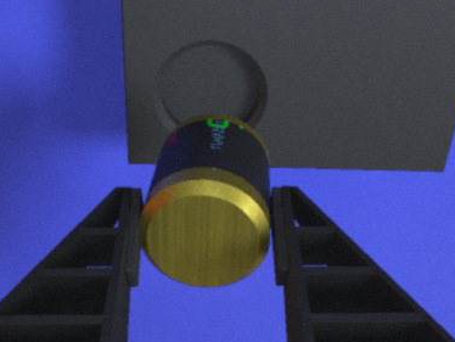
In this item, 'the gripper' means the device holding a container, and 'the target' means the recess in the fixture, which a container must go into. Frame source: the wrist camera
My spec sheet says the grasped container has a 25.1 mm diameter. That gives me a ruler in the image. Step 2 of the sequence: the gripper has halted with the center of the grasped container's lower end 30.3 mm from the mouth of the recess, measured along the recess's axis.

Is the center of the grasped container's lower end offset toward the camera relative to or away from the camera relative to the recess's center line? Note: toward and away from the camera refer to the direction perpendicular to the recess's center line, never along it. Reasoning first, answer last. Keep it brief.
Leading end at (215,160), recess at (210,96)
Gap along the axis ≈ 30.3 mm
Pushed straight in, it lands at (213,106)
Its miss has a component of 10.3 px away from the camera
Scale that way ≈ 3.4 px/mm
Offset = 10.3 / 3.4 = 3.0 mm
Answer: Away

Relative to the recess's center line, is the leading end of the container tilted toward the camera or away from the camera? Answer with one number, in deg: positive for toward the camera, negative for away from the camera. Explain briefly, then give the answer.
Leading end at (215,160)
30 mm back along its center line: (204,235)
If it were straight, that would be at (216,236)
The difference has a component of 1.0 px toward the camera
At about 4.27 px/mm, that's 1.0 / 4.27 = 0.2 mm
Its back end leans asin(0.2 / 30) = 0° that way
Answer: 0

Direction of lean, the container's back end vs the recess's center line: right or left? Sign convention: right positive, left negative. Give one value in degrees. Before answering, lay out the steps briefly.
Leading end at (215,160)
30 mm back along its center line: (204,235)
If it were straight, that would be at (216,236)
The difference has a component of 12.7 px left
At about 5.27 px/mm, that's 12.7 / 5.27 = 2.4 mm
Its back end leans asin(2.4 / 30) = 5° that way, so its leading end points right
Answer: -5

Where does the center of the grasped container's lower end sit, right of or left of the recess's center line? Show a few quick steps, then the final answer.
Leading end at (215,160), recess at (210,96)
Gap along the axis ≈ 30.3 mm
Pushed straight in, it lands at (213,106)
Its miss has a component of 3.0 px right
Scale that way ≈ 3.67 px/mm
Offset = 3.0 / 3.67 = 0.8 mm
Answer: Right
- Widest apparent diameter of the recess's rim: 100 px
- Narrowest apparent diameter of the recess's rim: 92 px
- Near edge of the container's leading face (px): (214,118)
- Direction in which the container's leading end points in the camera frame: [0.07, -0.52, 0.85]
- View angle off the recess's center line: 23 deg
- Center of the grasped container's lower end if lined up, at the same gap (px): (211,148)
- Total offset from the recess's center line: 3.1 mm
